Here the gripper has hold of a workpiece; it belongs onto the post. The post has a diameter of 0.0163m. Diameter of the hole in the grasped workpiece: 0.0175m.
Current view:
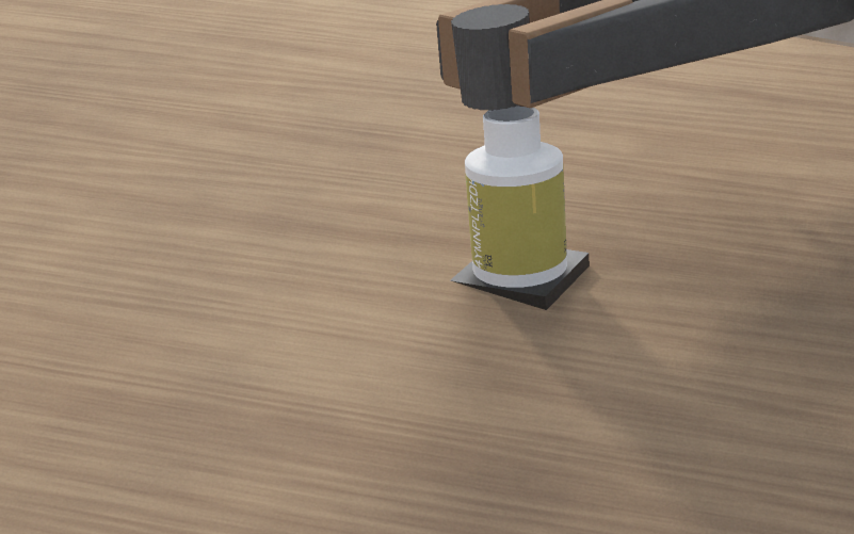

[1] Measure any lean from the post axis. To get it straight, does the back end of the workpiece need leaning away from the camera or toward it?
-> Away from the camera

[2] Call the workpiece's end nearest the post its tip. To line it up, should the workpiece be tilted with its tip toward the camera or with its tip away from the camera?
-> Tilt it 3° with its tip toward the camera.

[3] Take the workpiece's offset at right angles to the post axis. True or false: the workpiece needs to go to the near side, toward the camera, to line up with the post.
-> True

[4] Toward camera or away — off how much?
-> 5.8 mm away from the camera.

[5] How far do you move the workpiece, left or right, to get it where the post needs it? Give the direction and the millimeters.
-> 3.1 mm right

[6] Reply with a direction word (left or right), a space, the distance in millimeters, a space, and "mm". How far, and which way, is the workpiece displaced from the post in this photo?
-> left 3.1 mm

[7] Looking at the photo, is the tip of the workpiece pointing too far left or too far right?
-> It's pointing too far right.
